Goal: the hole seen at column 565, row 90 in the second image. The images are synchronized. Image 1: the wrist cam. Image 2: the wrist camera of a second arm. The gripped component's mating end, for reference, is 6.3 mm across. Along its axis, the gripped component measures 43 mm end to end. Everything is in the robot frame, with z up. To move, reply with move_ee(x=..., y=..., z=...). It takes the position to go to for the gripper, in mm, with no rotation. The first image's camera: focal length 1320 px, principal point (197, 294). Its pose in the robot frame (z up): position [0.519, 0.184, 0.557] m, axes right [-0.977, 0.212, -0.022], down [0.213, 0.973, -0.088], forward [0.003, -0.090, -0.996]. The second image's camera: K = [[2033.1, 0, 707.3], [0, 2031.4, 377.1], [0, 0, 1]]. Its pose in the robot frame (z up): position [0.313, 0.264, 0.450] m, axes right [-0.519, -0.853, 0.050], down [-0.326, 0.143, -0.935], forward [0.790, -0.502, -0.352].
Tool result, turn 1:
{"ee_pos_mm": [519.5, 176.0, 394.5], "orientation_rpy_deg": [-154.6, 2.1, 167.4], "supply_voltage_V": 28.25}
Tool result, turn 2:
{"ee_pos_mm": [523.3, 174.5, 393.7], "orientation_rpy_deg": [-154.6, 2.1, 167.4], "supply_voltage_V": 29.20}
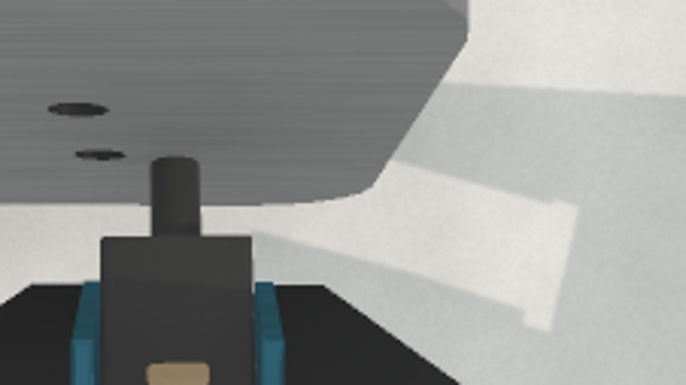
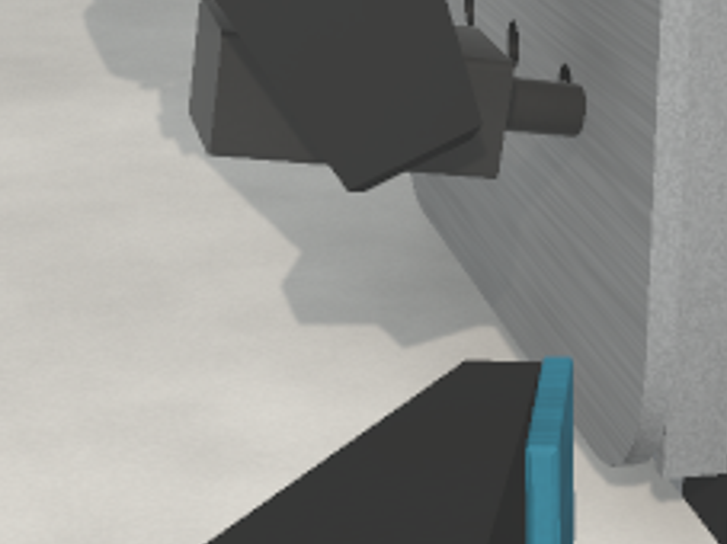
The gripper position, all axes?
[523.3, 174.5, 393.7]
